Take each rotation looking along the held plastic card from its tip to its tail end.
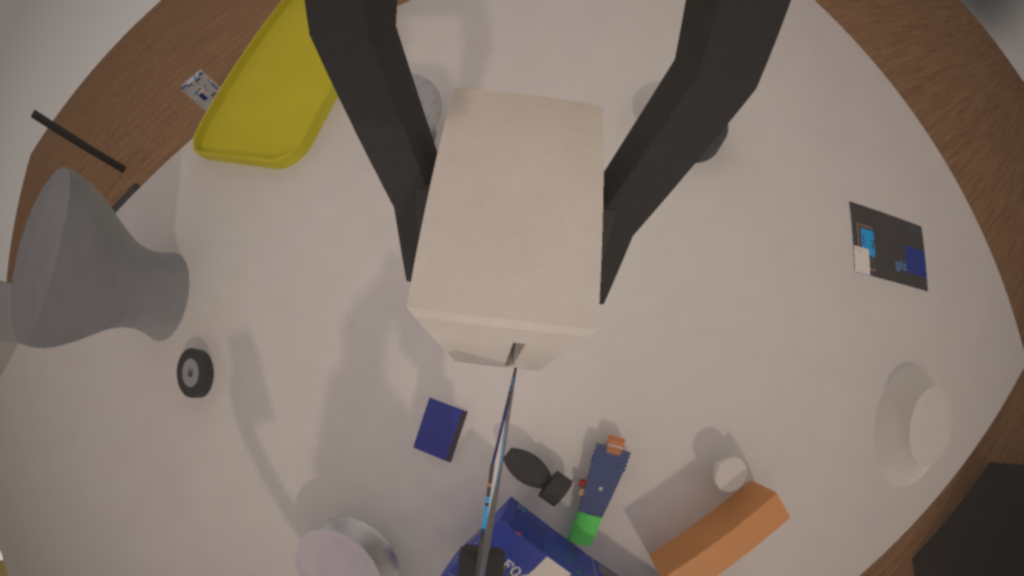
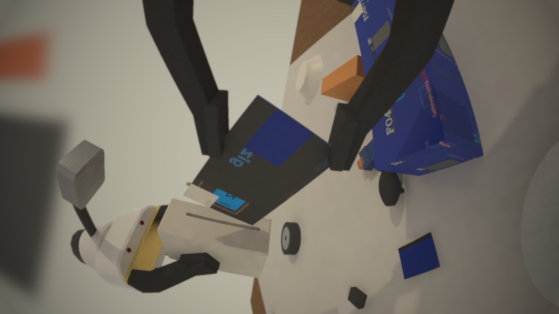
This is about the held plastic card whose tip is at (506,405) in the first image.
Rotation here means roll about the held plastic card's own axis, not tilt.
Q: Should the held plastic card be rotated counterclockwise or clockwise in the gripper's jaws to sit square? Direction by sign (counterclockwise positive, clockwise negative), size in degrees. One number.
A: 5
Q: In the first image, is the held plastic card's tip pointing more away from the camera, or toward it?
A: toward
